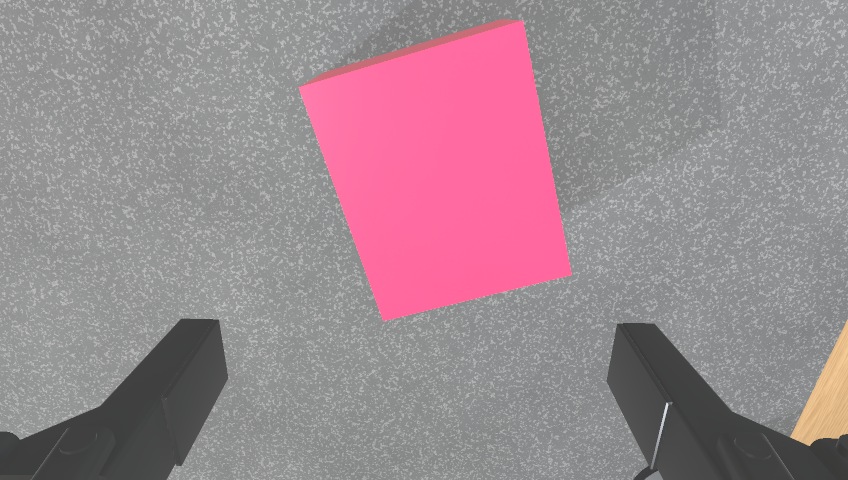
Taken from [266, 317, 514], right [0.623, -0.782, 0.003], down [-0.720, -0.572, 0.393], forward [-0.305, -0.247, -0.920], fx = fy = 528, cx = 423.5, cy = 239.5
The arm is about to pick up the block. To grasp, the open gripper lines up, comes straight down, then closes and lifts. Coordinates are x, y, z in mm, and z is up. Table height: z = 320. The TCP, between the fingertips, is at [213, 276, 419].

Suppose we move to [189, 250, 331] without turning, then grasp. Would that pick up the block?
No

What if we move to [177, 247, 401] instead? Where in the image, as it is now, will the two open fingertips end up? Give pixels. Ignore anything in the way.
[273, 451] and [568, 453]

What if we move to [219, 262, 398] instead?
[315, 316] and [640, 319]

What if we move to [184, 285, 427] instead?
[104, 437] and [493, 440]

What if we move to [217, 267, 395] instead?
[293, 306] and [615, 309]
